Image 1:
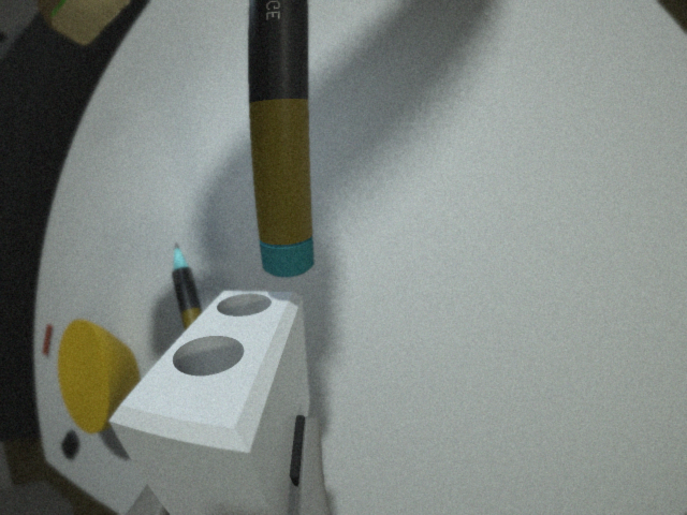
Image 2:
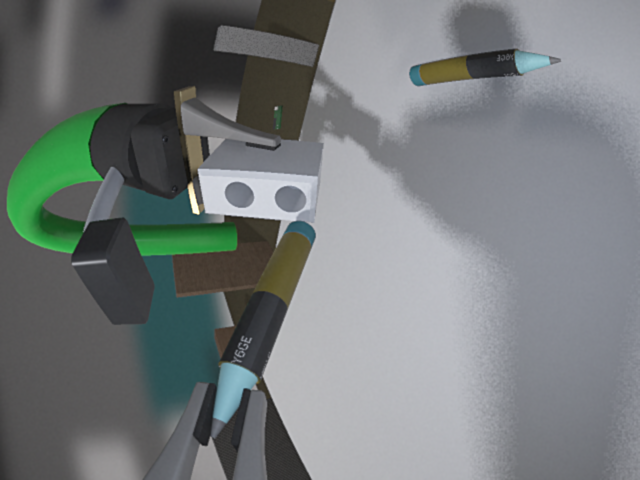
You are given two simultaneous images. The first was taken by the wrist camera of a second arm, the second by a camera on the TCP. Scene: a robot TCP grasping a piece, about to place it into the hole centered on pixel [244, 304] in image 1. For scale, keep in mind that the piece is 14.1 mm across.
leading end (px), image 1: [288, 266]
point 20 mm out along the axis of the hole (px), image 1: [236, 229]
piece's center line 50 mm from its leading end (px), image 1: [278, 72]
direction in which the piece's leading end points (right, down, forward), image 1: [0.00, 0.90, 0.43]
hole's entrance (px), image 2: [290, 199]
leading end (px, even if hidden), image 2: [301, 231]
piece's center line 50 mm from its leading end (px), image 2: [262, 320]
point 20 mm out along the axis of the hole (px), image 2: [282, 226]
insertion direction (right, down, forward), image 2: [0.06, -0.66, 0.75]
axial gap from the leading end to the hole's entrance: 8.3 mm
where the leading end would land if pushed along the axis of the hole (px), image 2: [303, 220]
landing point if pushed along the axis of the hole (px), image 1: [290, 295]
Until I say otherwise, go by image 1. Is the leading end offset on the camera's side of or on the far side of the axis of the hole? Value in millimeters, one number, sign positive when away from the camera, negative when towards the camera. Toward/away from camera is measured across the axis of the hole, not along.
3.2
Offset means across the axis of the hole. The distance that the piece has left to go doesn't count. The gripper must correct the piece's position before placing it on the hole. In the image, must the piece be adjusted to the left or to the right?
To the left
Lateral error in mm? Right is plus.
12.9 mm
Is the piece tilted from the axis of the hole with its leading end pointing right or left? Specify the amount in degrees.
right, 3 deg
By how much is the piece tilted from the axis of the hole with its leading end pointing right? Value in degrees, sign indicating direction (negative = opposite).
3
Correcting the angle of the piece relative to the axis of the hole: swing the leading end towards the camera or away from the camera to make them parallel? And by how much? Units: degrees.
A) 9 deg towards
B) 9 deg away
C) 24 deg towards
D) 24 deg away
A
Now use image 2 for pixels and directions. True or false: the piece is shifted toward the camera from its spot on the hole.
False
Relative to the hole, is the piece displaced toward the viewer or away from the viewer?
Away from the viewer
